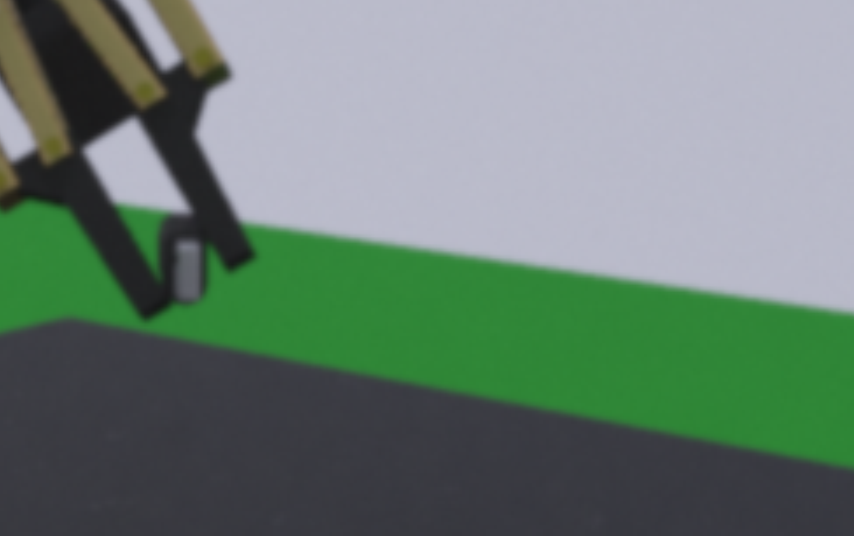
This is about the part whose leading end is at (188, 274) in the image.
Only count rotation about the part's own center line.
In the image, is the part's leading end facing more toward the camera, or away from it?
toward

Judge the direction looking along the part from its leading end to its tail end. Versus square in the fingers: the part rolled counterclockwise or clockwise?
clockwise
